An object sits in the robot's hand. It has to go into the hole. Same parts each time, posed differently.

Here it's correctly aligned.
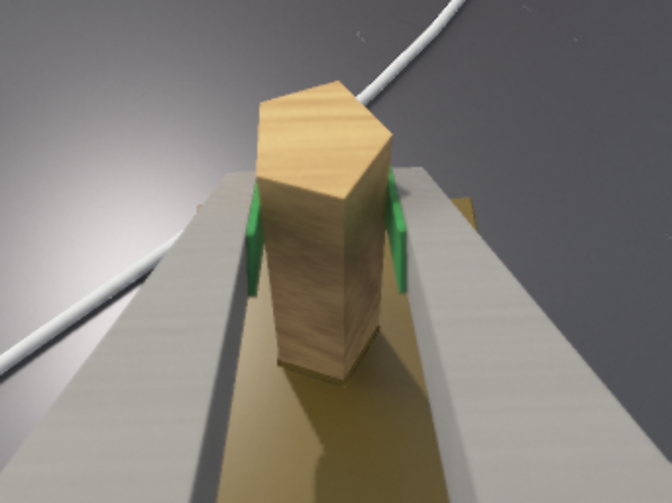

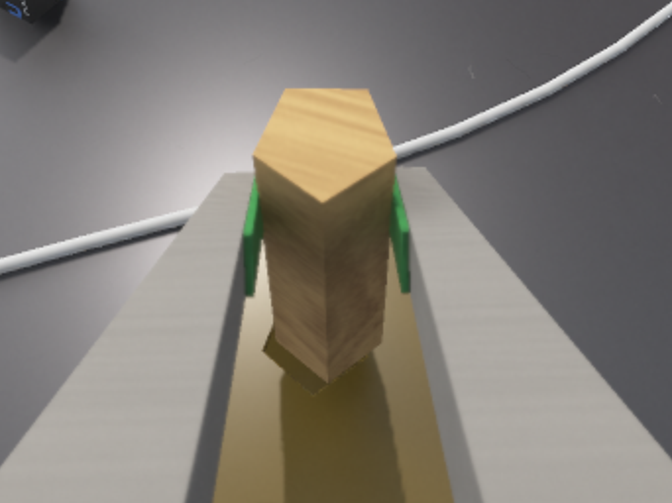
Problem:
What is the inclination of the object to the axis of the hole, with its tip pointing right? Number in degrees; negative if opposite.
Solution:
+2.6

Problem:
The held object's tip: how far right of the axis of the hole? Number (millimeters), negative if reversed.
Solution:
+2.1

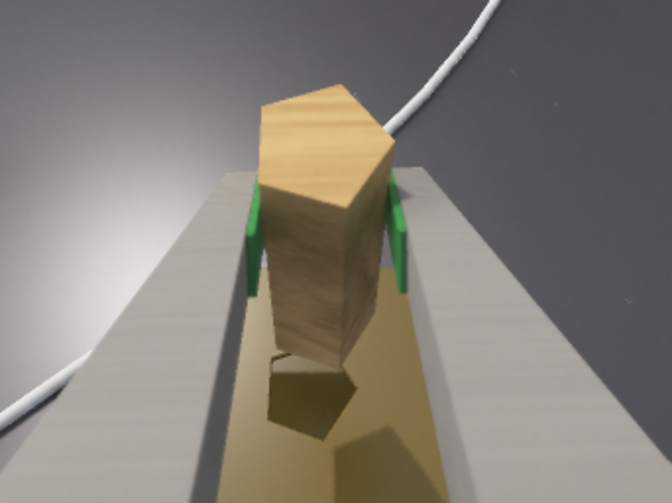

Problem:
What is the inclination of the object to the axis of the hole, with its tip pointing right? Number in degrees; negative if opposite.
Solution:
-0.8

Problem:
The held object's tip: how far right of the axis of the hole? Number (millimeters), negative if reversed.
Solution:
+2.8

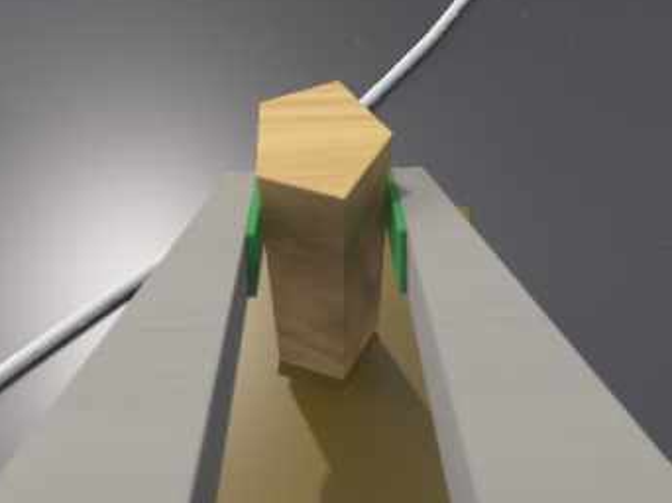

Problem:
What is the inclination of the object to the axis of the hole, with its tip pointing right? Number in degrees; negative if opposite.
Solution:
+0.2

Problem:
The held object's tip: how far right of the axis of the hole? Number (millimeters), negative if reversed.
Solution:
0.0

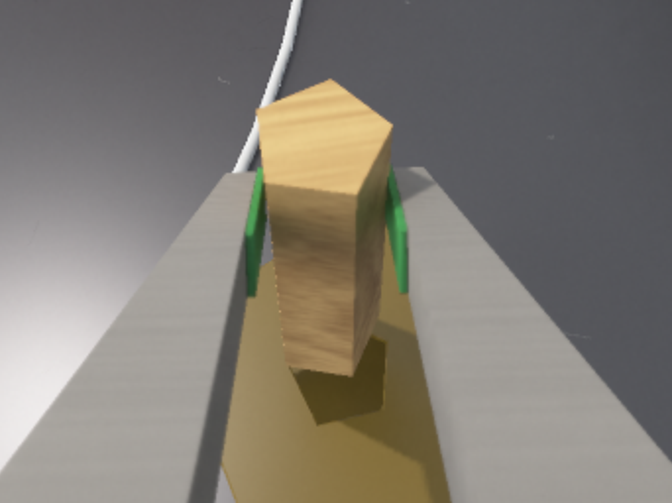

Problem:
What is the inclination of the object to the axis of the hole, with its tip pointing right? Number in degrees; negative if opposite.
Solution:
-4.2

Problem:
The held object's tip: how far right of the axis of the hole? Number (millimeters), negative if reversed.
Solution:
-1.2

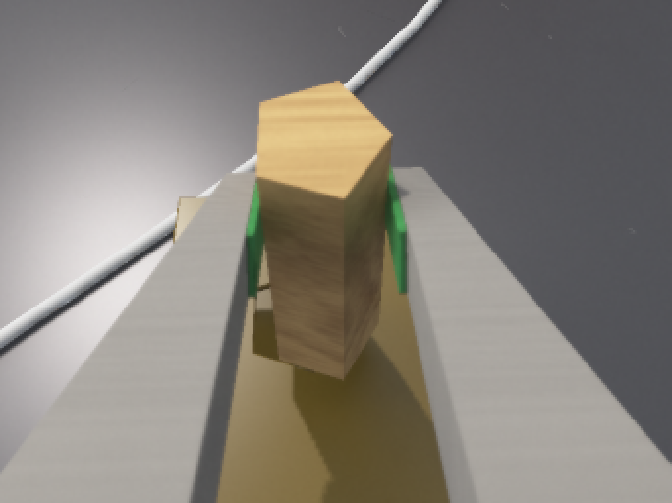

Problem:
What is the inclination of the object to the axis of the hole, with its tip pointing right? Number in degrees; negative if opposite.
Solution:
+1.1

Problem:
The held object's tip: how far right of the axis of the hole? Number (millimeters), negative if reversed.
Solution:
+4.5
